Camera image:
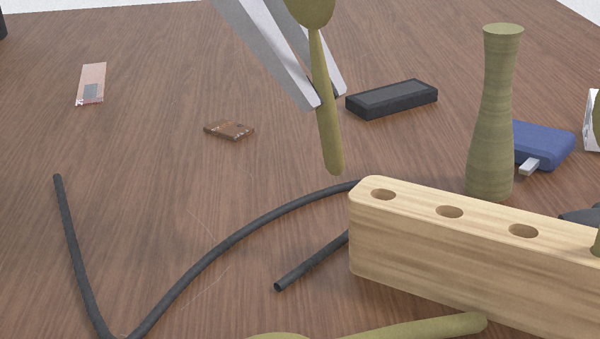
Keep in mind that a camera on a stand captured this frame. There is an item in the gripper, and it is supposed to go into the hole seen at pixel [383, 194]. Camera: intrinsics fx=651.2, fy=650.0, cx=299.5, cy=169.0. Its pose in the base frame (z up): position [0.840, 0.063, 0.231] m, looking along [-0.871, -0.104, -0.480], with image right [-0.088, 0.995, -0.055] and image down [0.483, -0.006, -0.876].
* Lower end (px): x=336, y=172
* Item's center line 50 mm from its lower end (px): x=321, y=79
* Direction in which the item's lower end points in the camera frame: [0.16, 0.82, 0.55]
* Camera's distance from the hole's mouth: 30.6 cm
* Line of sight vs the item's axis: 56 deg
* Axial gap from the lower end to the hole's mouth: 5.0 mm
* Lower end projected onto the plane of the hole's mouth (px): x=336, y=181
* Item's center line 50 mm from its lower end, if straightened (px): x=332, y=74

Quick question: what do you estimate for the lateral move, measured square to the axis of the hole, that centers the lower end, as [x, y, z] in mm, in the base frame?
[11.8, 22.2, 0.0]

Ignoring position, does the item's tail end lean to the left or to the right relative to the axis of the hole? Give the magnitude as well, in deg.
Left, 6 deg

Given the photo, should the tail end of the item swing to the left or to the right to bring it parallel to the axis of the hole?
Right

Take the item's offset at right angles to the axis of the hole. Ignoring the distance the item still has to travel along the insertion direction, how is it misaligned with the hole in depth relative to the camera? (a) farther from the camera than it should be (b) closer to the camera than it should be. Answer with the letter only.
a

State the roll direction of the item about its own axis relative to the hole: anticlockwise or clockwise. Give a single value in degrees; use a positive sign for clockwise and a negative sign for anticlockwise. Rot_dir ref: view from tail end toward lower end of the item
0

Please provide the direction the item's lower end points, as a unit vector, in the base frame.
[-0.10, 0.10, -0.99]

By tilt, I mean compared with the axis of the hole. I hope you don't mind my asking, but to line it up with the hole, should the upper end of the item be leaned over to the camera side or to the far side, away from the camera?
Far side

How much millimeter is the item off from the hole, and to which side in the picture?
22.0 mm to the left

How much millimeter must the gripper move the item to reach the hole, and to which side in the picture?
22.0 mm to the right

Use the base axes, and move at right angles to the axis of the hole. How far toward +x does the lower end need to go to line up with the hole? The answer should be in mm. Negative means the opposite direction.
11.8

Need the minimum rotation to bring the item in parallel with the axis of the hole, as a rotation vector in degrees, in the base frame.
[-6, -5, 0]
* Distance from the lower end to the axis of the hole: 25.1 mm
